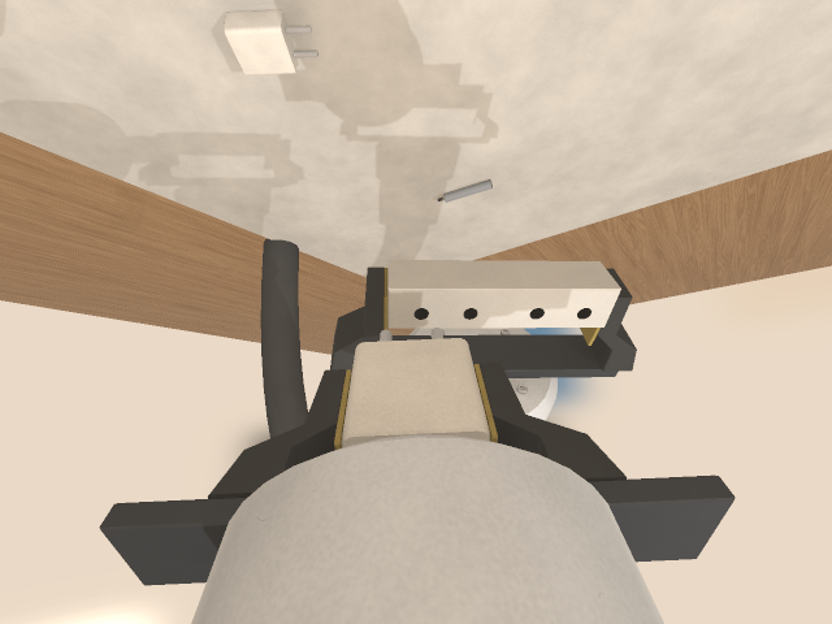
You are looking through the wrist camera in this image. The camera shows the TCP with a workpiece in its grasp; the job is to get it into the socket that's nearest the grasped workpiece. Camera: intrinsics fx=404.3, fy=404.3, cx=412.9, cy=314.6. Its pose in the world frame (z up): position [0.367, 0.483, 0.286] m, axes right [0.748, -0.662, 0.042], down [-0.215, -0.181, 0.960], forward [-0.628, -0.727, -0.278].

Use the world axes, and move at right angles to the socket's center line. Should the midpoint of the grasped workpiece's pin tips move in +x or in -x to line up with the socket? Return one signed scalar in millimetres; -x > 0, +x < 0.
-12.0

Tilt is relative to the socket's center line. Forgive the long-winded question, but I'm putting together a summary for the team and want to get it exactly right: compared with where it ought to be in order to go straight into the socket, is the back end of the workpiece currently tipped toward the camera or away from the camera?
Toward

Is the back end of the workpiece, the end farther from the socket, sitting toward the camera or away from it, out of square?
Toward the camera

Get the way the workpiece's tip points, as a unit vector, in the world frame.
[-0.44, -0.50, -0.75]

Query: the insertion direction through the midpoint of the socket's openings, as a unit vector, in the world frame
[-0.39, -0.41, -0.82]

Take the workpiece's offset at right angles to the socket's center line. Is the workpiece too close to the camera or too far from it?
Too far

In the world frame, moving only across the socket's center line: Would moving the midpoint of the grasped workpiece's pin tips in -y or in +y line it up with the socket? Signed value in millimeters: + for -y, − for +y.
7.2

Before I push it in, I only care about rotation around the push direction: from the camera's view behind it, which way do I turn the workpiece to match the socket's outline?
Clockwise

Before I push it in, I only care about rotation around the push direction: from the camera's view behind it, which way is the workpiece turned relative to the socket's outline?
Counterclockwise

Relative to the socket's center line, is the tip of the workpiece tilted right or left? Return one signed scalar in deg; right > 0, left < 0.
1

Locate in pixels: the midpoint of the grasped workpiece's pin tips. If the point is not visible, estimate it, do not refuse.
(411, 332)

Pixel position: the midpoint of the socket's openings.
(446, 313)

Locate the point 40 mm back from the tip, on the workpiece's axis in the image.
(414, 410)

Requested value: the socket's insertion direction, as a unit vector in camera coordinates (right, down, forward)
[-0.05, -0.63, 0.77]

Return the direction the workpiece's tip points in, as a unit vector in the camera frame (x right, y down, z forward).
[-0.03, -0.53, 0.85]

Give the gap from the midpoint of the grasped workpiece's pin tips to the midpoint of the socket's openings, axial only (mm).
6.0 mm

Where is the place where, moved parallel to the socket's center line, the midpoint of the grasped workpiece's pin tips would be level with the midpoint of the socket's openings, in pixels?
(410, 322)

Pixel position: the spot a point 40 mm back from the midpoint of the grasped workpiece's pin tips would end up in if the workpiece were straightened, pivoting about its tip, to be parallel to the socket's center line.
(417, 421)
